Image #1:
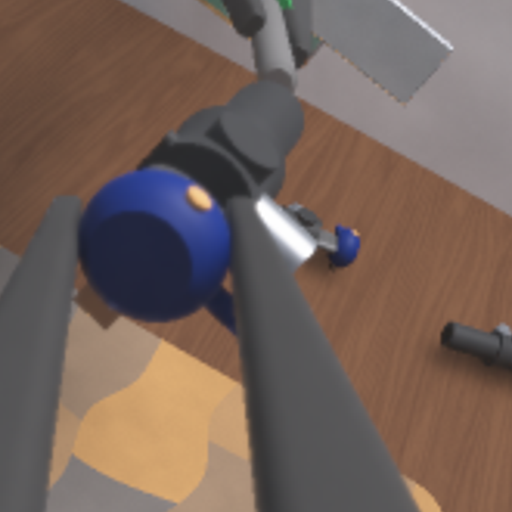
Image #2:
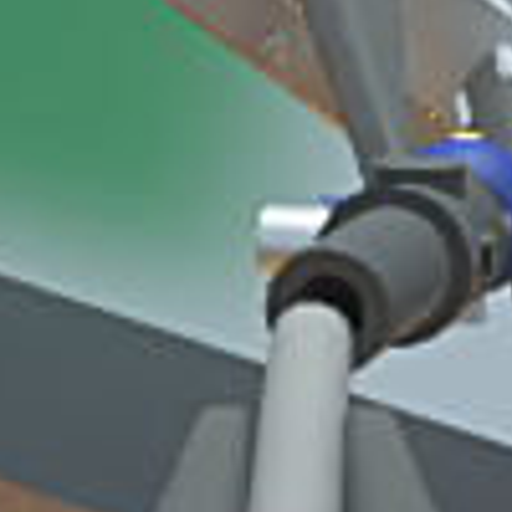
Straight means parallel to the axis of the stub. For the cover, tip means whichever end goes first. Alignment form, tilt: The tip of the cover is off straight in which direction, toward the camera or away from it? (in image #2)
The tip is off straight by 7° toward the camera.

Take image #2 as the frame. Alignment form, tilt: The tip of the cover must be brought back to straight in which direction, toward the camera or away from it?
The tip must be brought back 7° away from the camera.

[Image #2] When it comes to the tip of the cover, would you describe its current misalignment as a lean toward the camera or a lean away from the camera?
Toward

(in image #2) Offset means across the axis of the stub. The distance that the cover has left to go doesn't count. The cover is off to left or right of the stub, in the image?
Right

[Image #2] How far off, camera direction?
2.8 mm too far from the camera.

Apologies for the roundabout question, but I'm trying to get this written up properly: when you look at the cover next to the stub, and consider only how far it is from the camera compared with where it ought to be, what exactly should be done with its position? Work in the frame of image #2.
Move it closer to the camera

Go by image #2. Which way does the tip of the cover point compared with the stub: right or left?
Left

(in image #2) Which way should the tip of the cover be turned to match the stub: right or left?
Right

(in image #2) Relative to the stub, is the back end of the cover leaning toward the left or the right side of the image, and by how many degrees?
Toward the right side, 15 degrees
